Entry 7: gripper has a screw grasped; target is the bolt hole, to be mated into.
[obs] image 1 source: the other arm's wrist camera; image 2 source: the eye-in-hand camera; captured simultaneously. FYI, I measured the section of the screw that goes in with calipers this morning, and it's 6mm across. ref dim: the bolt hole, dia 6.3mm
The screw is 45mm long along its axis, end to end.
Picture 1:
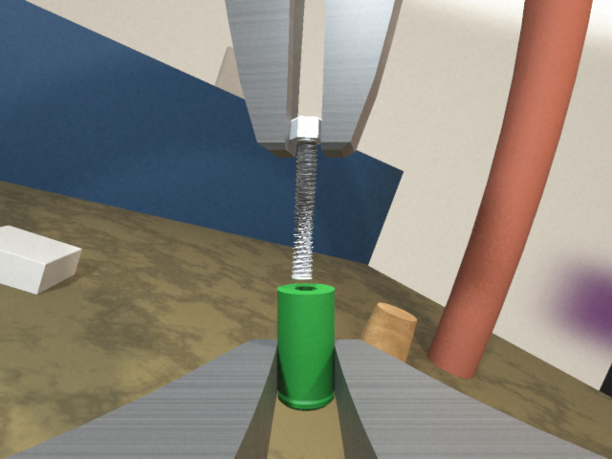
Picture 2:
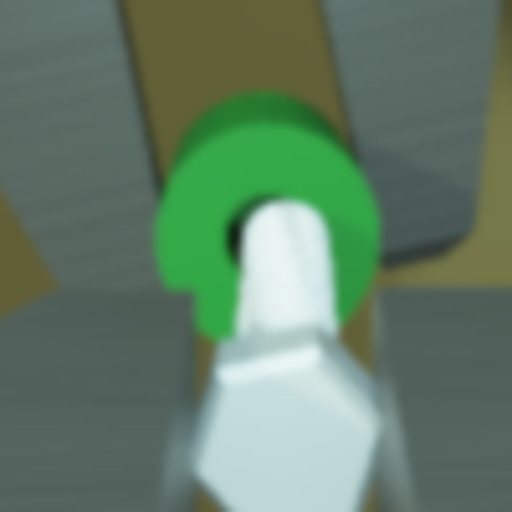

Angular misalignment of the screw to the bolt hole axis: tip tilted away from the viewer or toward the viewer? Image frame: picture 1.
toward
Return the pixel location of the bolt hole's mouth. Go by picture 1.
(305, 288)
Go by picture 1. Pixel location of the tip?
(301, 279)
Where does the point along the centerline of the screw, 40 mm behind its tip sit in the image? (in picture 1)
(307, 137)
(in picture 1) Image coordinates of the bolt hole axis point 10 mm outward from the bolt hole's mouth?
(305, 253)
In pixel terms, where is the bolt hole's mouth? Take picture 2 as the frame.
(268, 237)
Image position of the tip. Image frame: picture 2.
(286, 242)
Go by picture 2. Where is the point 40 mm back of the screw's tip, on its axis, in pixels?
(287, 421)
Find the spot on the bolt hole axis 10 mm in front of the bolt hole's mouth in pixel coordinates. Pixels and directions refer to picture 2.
(270, 258)
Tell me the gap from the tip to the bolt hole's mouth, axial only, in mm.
2.6 mm
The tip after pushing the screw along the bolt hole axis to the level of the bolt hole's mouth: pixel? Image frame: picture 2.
(285, 237)
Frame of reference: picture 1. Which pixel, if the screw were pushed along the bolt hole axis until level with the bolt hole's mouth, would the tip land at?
(301, 288)
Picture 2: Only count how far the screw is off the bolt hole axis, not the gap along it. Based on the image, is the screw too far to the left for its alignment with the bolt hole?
No
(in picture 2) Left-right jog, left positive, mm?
1.2 mm
